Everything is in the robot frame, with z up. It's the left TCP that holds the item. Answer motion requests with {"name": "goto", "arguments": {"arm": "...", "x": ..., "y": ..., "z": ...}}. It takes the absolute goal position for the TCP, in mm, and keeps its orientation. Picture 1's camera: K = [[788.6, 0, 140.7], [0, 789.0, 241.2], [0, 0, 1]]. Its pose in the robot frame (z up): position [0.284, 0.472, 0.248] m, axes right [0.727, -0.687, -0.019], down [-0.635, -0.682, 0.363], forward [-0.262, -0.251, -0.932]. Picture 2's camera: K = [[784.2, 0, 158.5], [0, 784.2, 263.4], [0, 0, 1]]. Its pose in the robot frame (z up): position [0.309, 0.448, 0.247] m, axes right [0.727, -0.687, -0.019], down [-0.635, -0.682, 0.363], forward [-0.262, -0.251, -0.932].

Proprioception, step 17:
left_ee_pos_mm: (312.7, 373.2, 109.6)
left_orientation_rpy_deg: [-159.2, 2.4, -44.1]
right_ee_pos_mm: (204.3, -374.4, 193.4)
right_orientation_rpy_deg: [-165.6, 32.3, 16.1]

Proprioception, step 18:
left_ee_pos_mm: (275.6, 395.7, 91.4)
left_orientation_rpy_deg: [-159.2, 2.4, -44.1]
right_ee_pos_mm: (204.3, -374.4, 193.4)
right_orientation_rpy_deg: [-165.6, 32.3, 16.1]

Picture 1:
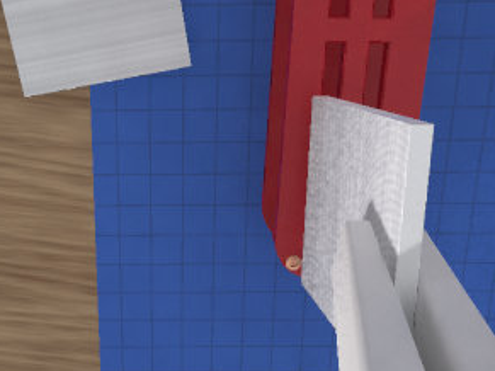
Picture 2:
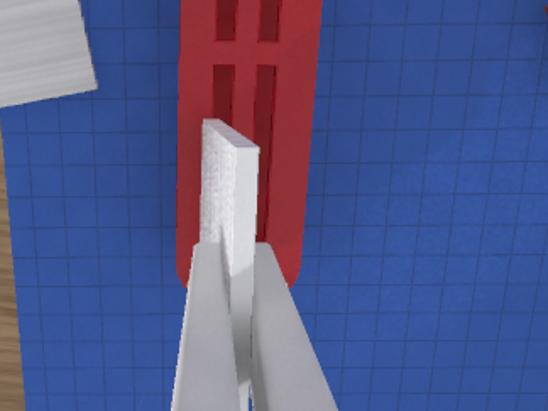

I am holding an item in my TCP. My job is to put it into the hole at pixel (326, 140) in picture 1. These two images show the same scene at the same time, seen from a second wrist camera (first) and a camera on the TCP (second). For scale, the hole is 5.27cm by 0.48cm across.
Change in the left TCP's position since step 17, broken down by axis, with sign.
(-37.1, 22.5, -18.2)

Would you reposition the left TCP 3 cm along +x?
{"name": "goto", "arguments": {"arm": "left", "x": 305.6, "y": 395.7, "z": 91.4}}

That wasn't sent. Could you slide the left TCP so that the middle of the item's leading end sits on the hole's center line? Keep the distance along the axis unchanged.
{"name": "goto", "arguments": {"arm": "left", "x": 287.2, "y": 403.2, "z": 91.4}}
